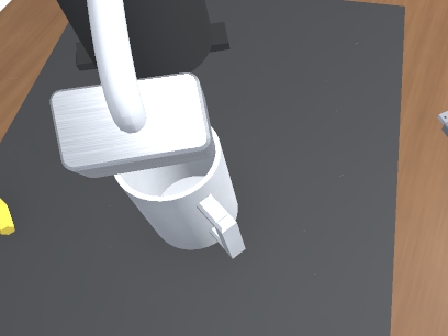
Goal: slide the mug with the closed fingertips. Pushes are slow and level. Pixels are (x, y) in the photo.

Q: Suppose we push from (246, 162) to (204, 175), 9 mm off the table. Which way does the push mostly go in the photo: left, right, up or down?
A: left

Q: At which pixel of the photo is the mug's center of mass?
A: (189, 195)

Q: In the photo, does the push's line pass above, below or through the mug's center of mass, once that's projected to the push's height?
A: Above it

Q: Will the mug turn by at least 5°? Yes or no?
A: Yes
